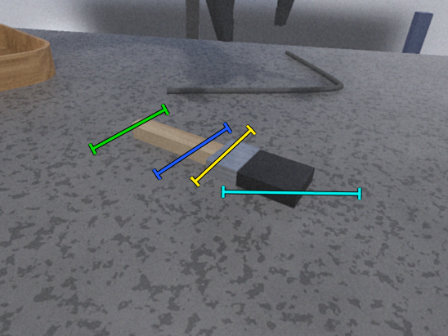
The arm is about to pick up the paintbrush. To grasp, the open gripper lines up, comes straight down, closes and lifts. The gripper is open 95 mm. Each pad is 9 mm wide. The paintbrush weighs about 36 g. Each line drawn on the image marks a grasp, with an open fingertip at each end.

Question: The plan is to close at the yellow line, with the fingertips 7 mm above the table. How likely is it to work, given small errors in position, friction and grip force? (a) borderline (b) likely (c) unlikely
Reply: b
